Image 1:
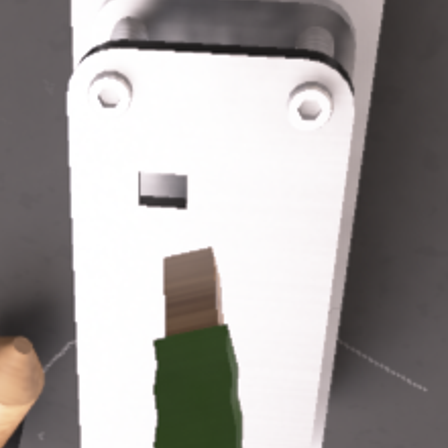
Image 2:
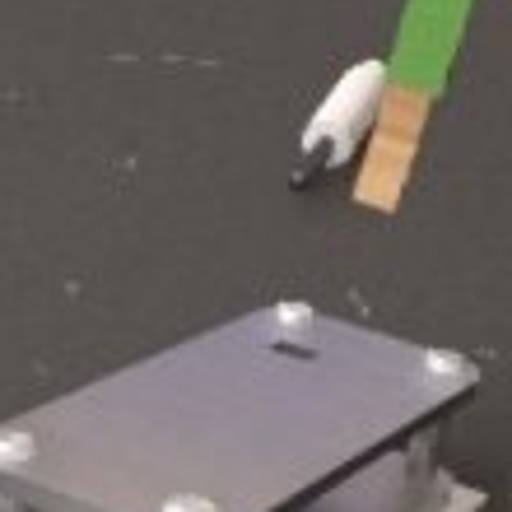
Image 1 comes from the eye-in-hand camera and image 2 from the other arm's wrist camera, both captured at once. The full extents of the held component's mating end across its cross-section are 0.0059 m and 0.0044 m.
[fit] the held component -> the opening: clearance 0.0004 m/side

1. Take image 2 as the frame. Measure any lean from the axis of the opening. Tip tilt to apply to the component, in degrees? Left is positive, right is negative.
-7°
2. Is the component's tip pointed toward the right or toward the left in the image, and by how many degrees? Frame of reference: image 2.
Toward the left, 7°
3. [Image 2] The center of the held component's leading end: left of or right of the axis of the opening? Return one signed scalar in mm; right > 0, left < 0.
+7.1
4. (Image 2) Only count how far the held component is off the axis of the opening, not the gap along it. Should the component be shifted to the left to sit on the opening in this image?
Yes
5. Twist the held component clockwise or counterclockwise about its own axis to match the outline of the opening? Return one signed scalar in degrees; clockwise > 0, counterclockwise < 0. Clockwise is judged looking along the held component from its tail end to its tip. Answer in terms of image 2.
+15
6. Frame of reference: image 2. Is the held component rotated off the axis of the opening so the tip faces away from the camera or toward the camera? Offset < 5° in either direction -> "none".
none
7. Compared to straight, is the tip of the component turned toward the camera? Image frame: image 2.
No
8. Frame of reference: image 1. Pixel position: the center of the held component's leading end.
[191, 266]
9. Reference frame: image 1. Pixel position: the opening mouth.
[162, 190]
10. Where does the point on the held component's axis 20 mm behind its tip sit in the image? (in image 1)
[196, 371]
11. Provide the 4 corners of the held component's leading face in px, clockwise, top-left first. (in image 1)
[162, 256], [212, 244], [220, 276], [171, 287]
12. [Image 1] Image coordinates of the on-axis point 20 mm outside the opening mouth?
[142, 274]
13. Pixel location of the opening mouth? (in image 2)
[294, 351]
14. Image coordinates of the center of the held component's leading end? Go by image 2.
[375, 201]
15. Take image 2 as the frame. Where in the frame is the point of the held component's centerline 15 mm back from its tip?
[410, 98]
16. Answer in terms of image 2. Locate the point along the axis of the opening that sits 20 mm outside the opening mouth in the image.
[320, 216]
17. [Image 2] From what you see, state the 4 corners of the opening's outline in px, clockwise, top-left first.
[265, 348], [282, 340], [323, 354], [307, 362]
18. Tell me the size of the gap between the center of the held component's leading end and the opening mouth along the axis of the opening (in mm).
23.1 mm
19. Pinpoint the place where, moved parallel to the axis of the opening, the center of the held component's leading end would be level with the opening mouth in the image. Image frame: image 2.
[343, 358]
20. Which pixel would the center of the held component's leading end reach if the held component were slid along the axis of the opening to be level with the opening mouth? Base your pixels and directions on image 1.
[210, 168]
